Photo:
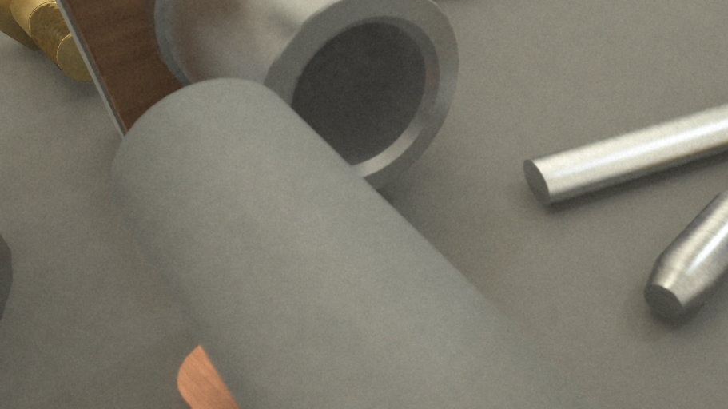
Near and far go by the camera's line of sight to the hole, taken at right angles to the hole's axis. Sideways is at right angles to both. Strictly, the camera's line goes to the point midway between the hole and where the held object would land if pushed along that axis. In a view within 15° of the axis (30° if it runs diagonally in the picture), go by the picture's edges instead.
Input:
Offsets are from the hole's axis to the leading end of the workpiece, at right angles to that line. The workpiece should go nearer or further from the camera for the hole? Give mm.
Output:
Further, 21 mm.
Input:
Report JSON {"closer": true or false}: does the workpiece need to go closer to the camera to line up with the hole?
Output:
{"closer": false}
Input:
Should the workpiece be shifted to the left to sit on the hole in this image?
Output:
No
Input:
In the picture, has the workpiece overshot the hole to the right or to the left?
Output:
It has overshot to the left.
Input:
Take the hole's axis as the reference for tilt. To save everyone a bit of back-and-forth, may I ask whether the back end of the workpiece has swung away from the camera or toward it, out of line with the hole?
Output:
Away
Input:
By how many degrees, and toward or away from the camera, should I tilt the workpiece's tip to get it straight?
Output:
5.1 degrees, away from the camera.
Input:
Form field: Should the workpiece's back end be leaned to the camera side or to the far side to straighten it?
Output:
The back end should be leaned 5.1° to the camera side.
